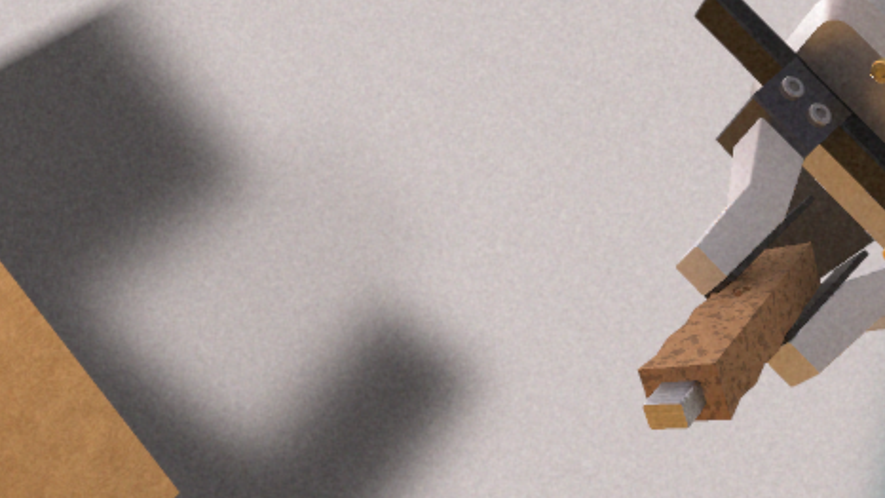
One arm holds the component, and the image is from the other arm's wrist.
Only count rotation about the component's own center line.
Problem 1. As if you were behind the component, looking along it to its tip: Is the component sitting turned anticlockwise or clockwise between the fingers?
Anticlockwise

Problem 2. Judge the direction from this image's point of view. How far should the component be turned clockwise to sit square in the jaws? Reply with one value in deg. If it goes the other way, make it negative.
-31

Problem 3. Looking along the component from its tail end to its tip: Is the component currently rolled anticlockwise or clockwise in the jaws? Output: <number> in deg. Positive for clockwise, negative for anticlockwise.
-31
